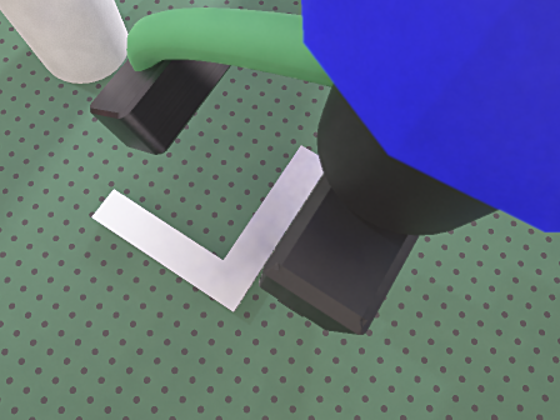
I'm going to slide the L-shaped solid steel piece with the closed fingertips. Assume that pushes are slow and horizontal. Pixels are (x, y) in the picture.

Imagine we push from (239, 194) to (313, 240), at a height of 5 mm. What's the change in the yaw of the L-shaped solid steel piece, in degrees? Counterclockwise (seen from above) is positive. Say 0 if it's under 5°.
-23
